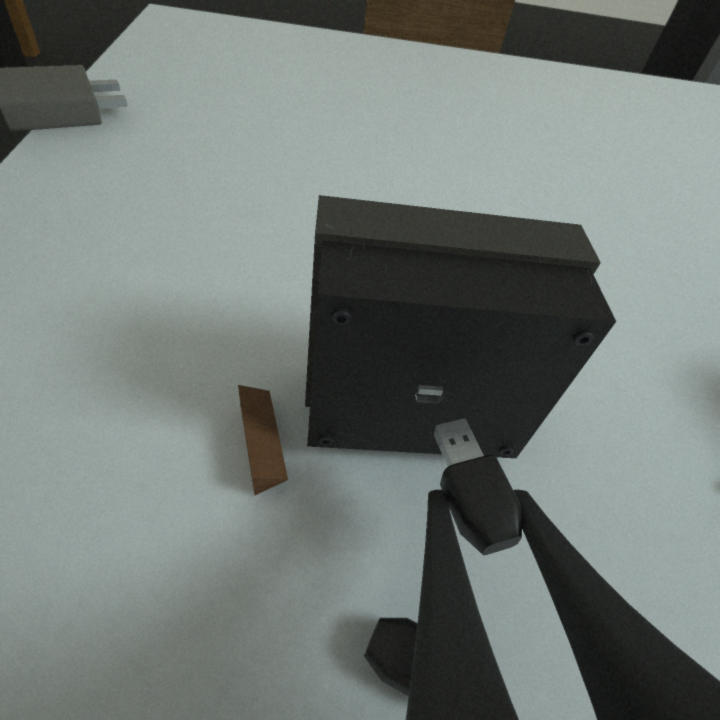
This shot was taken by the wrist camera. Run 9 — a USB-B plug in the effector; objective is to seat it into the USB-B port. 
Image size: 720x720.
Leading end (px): (448, 428)
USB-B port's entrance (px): (430, 394)
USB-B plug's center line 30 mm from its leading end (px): (500, 541)
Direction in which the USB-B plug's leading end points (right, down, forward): [-0.27, -0.73, 0.62]
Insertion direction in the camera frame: [-0.01, -0.76, 0.65]
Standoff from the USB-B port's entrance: 10 mm
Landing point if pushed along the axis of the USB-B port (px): (443, 396)

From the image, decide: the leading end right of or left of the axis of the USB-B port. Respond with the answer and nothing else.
Right

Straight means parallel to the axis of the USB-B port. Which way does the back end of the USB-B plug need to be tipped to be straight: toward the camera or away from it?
The back end needs to be tipped toward the camera.

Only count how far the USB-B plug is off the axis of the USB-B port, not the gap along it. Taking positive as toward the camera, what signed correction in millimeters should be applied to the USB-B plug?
+2 mm

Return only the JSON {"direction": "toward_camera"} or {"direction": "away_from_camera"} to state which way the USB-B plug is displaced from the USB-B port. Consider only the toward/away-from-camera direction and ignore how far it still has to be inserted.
{"direction": "away_from_camera"}

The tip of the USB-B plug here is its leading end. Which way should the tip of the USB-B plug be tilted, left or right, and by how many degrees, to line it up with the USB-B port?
Right, 15 degrees

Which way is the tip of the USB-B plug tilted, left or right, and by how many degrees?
Left, 15 degrees

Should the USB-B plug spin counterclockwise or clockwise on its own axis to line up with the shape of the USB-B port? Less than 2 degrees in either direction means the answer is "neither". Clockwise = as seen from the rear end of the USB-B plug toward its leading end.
Clockwise

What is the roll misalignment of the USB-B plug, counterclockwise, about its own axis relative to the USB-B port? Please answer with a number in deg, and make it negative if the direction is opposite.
8
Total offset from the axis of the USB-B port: 4 mm
